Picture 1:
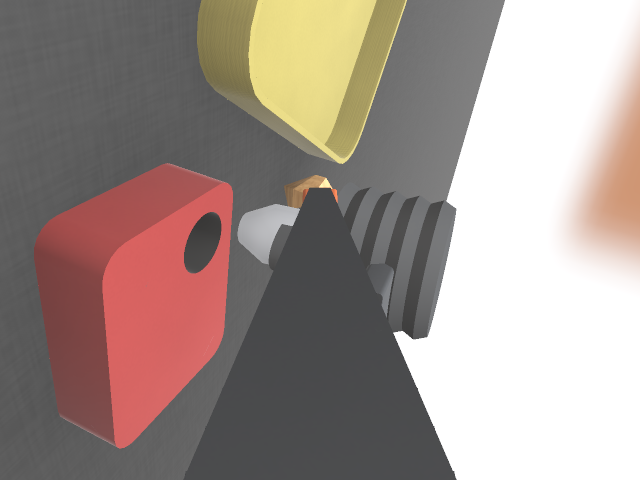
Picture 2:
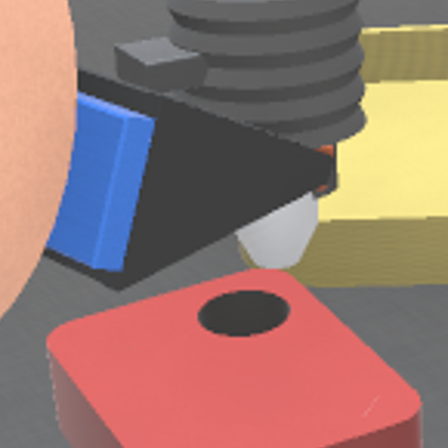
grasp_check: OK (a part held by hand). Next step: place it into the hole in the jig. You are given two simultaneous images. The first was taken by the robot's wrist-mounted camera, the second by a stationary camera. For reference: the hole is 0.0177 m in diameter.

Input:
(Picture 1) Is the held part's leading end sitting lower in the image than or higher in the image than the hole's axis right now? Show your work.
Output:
Tip at [244, 227], hole at [203, 242]
Gap along the axis ≈ 7.3 mm
Pushed straight in, it lands at [222, 219]
Its miss has a component of 28.3 px toward the top of the picture
Scale that way ≈ 3.63 px/mm
Offset = 28.3 / 3.63 = 7.8 mm
=> Higher
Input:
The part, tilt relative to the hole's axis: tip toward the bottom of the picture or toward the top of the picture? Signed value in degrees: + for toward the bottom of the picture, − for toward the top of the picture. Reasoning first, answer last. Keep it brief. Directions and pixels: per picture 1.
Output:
Tip at [244, 227]
50 mm back along its center line: [423, 268]
If it were straight, that would be at [417, 290]
The difference has a component of 22.7 px toward the top of the picture
At about 3.96 px/mm, that's 22.7 / 3.96 = 5.7 mm
Its rear end leans asin(5.7 / 50) = 7° that way, so its tip points toward the bottom of the picture
=> +7
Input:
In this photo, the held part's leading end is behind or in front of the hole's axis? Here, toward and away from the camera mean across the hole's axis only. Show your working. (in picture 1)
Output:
Picture 1: tip at [244, 227], hole at [203, 242]
Picture 2: tip at [276, 259], hole at [243, 312]
Let g be the gap along the axis, d the offset away from picture 1's camera, and s the offset downward in picture 1
s ≈ -7.8 mm
In picture 1 it looks 8.9 mm out along the axis: 0.89 g + 0.46 d + 0.01 s = 8.9
In picture 2 it looks 7.1 mm across the axis (right is positive): 0.97 d - 0.23 s = 7.1
Solving: g = 7.3 mm, d = 5.5 mm
=> Behind
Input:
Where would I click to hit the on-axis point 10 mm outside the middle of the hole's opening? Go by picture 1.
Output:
[235, 255]
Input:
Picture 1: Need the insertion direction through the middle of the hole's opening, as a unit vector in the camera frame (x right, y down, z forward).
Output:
[-0.91, -0.32, 0.28]
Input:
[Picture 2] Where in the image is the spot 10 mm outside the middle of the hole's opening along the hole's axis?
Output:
[239, 266]
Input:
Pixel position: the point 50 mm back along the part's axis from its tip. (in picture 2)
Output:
[264, 3]
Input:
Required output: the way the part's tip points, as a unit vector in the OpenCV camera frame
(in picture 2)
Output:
[0.07, 0.92, 0.38]
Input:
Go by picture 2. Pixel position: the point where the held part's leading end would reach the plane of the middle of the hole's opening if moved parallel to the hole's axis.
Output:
[279, 293]
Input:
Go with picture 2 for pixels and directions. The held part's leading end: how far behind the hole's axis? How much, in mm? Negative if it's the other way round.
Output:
+6.4
